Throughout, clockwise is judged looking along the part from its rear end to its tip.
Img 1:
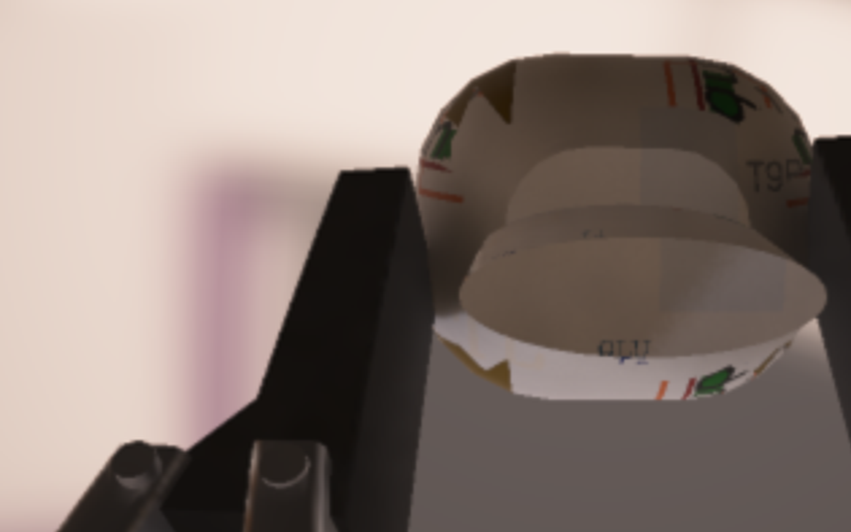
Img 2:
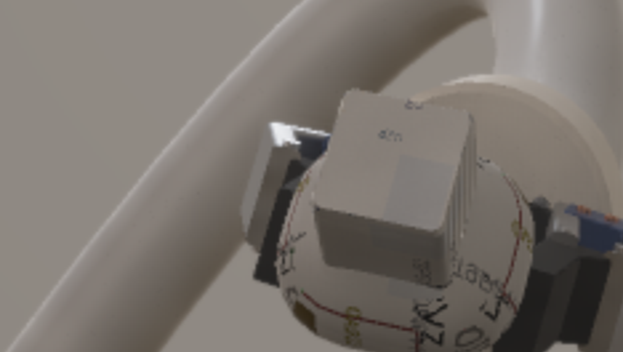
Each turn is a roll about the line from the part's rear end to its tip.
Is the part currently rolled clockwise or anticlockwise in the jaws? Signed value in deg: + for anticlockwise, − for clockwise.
-5
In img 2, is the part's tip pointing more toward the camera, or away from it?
toward
